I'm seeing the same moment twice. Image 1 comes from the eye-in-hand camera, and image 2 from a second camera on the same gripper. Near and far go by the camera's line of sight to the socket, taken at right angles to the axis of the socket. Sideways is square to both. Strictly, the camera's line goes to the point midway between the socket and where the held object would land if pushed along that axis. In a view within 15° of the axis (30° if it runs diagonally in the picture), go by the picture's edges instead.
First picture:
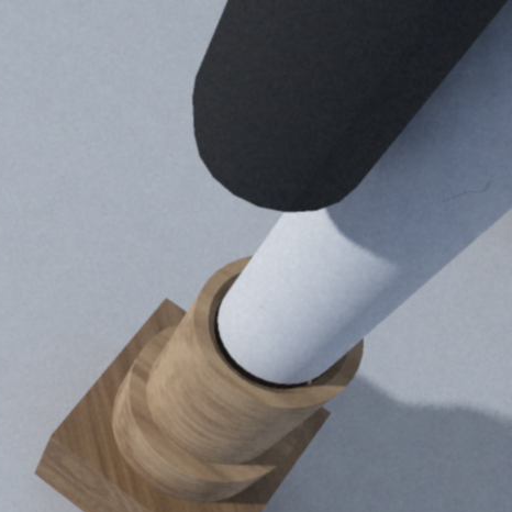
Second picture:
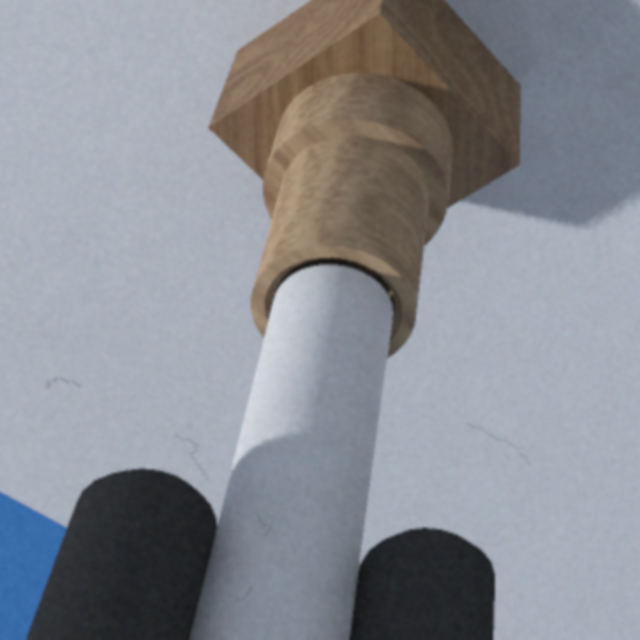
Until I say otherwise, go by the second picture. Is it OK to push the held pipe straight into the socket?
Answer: Yes. It's lined up and straight, so guide it straight in.

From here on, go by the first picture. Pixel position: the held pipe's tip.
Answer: (279,327)

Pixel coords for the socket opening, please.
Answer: (278,328)

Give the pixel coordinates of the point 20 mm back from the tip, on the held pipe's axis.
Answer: (396,197)

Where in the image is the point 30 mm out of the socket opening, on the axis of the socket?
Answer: (487,96)

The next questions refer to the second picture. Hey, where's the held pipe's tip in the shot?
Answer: (333,311)

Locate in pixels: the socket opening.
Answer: (333,310)

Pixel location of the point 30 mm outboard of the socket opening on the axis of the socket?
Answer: (279,593)

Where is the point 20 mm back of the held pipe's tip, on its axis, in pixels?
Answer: (299,484)

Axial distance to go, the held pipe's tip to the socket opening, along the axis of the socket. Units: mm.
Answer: 0.2 mm

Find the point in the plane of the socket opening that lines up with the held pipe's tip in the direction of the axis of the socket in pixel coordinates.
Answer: (333,309)

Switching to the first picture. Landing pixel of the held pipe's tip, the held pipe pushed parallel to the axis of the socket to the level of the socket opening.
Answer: (278,328)
